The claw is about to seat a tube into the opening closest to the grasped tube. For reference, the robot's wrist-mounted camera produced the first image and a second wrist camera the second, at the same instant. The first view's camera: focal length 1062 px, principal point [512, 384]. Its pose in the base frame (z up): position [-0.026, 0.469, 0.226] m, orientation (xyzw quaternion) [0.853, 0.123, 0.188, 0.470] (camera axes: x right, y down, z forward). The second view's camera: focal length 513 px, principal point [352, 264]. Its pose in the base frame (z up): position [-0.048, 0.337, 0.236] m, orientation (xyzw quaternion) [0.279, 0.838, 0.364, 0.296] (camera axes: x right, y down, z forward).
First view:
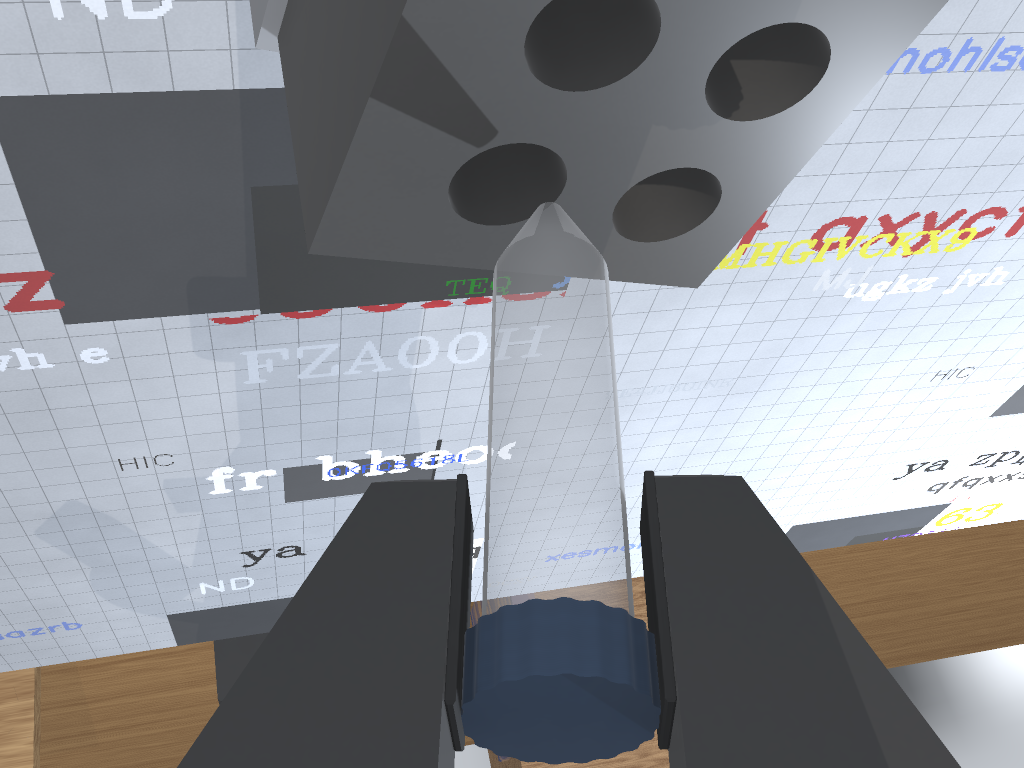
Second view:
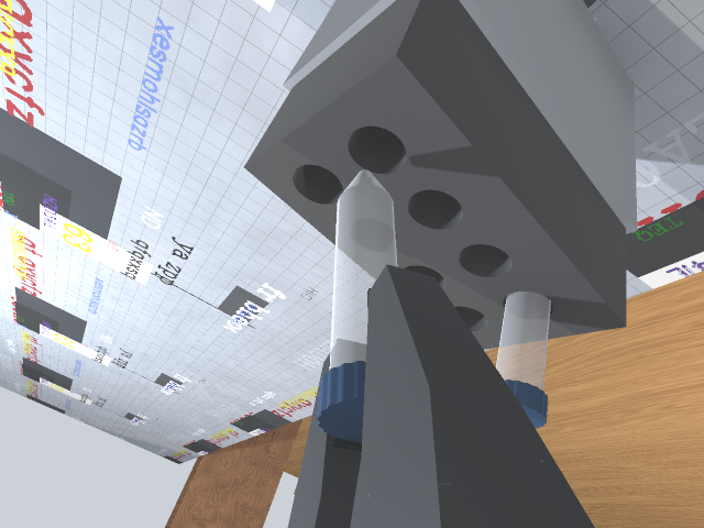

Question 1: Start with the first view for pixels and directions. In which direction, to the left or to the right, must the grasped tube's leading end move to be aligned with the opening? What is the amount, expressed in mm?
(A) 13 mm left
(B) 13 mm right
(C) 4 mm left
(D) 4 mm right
C
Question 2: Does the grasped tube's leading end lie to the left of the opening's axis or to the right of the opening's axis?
Right
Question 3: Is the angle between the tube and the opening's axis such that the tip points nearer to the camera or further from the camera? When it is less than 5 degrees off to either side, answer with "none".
Further
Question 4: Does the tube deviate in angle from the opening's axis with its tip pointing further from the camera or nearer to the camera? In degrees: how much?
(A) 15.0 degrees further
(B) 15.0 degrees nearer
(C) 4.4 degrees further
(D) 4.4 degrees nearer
A
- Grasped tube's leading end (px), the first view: [549, 212]
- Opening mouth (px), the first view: [508, 186]
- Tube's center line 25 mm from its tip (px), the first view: [552, 359]
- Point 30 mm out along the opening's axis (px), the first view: [563, 390]
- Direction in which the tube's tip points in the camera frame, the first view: [0.01, -0.74, 0.68]
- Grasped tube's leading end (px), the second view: [364, 175]
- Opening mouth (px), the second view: [376, 151]
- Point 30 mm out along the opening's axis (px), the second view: [339, 240]
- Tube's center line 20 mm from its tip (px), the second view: [365, 229]
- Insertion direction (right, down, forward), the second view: [0.29, -0.78, 0.56]
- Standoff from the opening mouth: 5 mm
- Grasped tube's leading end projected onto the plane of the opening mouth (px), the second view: [370, 161]
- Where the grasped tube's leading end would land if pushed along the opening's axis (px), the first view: [540, 180]
